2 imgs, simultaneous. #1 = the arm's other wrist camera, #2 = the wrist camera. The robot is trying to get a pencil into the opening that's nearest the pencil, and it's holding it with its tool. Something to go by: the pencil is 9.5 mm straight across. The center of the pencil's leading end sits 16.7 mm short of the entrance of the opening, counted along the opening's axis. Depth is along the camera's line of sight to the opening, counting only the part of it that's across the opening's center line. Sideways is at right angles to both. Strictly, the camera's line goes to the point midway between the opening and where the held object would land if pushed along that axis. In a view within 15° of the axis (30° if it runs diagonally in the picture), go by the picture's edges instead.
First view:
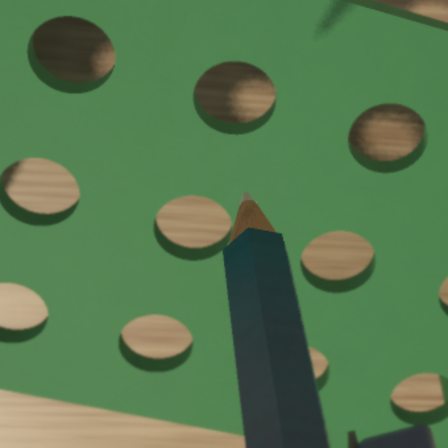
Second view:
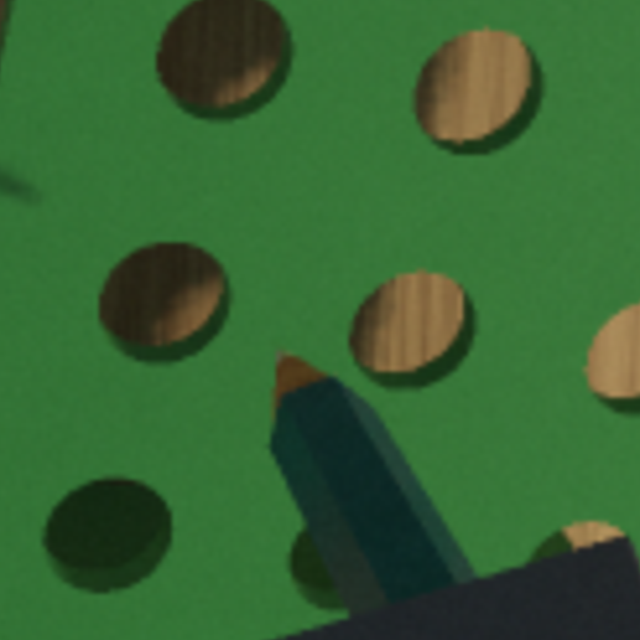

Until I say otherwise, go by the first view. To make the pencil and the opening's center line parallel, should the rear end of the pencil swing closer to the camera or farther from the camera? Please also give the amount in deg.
farther, 3°
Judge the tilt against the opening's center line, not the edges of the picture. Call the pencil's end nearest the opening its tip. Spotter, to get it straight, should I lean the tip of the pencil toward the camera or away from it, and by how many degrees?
Toward the camera, 3°
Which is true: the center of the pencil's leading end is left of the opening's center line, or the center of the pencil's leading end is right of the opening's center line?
right
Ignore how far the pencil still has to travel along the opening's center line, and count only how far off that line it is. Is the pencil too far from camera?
Yes
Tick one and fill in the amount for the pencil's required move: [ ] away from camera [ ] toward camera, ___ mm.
Toward camera, 7.3 mm
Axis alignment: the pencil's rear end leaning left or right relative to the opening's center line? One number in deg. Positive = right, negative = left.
6
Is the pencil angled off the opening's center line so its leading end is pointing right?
no
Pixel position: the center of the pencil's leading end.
(246, 194)
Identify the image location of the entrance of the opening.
(235, 98)
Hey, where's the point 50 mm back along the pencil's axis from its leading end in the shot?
(287, 435)
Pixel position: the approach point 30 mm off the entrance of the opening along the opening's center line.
(226, 201)
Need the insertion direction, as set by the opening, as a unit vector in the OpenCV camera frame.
[-0.07, -0.44, 0.90]
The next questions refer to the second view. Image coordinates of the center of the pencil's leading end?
(280, 353)
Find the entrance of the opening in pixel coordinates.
(165, 303)
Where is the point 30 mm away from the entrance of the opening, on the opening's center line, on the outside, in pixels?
(236, 462)
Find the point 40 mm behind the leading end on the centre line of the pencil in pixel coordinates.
(393, 559)
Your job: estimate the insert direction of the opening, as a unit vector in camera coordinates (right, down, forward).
[-0.19, -0.28, 0.94]
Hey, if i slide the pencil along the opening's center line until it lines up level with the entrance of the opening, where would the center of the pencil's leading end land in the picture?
(237, 272)
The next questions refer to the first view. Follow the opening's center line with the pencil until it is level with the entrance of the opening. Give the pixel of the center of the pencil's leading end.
(248, 138)
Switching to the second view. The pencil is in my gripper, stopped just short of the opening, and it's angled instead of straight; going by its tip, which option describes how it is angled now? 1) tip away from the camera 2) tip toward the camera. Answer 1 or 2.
1
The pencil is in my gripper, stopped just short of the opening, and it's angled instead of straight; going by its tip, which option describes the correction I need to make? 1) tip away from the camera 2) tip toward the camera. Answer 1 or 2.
2
